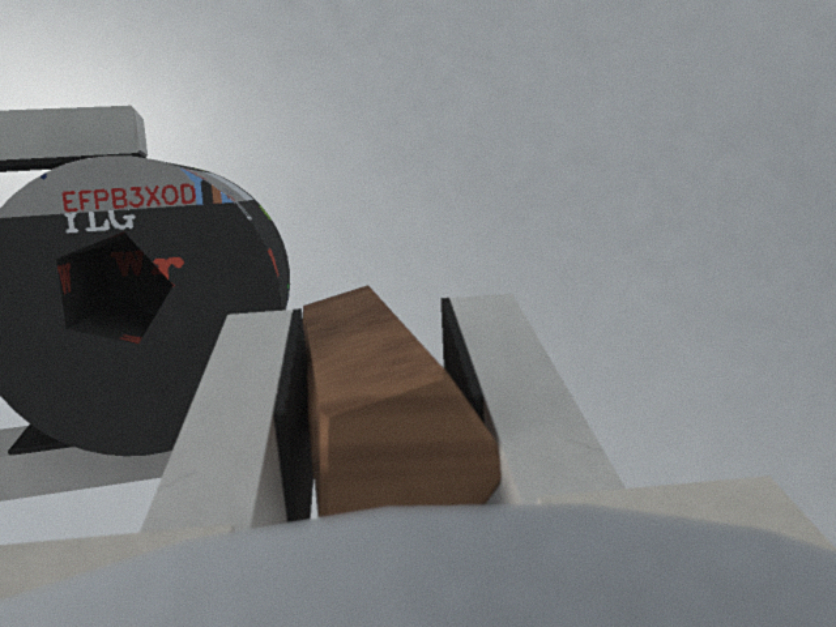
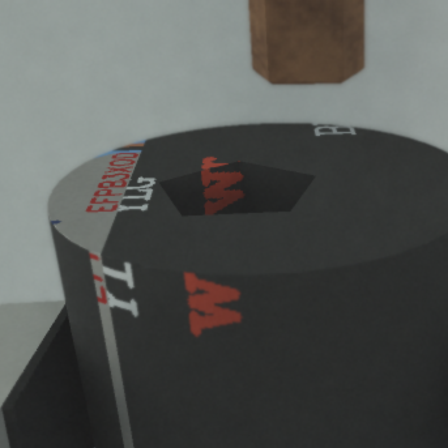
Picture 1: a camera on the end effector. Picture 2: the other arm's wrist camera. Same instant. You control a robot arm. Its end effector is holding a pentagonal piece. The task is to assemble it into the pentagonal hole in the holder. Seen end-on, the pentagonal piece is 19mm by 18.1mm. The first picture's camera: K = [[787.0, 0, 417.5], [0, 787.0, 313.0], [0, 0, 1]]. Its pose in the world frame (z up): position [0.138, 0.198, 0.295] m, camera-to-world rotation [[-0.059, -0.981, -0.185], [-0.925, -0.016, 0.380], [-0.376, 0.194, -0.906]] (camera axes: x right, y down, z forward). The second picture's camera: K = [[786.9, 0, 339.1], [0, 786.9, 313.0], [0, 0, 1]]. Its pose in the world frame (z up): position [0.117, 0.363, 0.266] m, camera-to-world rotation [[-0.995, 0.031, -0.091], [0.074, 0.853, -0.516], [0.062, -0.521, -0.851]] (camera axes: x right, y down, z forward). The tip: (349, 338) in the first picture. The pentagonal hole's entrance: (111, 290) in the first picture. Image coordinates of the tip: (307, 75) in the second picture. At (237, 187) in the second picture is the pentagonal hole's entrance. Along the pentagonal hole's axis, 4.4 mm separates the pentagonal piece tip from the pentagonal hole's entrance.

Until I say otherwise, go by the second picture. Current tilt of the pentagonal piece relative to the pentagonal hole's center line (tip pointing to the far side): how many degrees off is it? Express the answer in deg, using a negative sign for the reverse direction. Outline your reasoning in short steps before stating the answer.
If it were straight, the pentagonal piece would be seen about 78° from end-on
It's seen about 80° from end-on
Its rear end leans 80 - 78 = 2° to the far side, so its tip points to the near side
=> -2
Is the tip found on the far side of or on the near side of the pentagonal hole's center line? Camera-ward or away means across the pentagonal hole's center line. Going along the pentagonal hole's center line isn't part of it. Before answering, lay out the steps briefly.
The second picture: tip at (307, 75), pentagonal hole at (237, 187)
The first picture: tip at (349, 338), pentagonal hole at (111, 290)
Let g be the gap along the axis, d the offset away from the second picture's camera, and s the offset to the right in the second picture
s ≈ 10.6 mm
In the second picture it looks 17.6 mm out along the axis: 0.94 g + 0.34 d - 0.02 s = 17.6
In the first picture it looks -30.7 mm out along the axis: 0.27 g - 0.89 d + 0.37 s = -30.7
Solving: g = 4.4 mm, d = 40.2 mm
=> Far side
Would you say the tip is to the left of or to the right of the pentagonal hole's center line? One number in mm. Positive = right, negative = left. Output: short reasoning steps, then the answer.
Tip at (307, 75), pentagonal hole at (237, 187)
Gap along the axis ≈ 4.4 mm
Pushed straight in, it lands at (308, 102)
Its miss has a component of 73.1 px right
Scale that way ≈ 6.88 px/mm
Offset = 73.1 / 6.88 = 10.6 mm
=> 10.6
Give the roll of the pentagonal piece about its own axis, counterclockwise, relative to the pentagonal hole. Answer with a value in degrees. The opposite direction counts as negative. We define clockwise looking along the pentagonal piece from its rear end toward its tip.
-5
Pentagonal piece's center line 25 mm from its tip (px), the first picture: (363, 369)
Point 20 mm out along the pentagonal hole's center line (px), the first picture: (77, 306)
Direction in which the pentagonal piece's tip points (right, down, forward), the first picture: [-0.16, -0.15, 0.97]
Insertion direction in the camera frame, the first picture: [-0.13, -0.15, 0.98]
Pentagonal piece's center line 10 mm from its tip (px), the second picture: (306, 11)
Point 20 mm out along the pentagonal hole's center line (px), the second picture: (224, 15)
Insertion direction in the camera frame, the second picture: [0.01, 0.87, 0.49]
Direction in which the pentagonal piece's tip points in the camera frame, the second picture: [0.01, 0.89, 0.46]
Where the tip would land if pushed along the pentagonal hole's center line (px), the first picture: (348, 333)
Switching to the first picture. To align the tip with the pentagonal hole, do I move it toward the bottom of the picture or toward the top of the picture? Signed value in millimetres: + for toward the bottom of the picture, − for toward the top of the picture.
-8.6
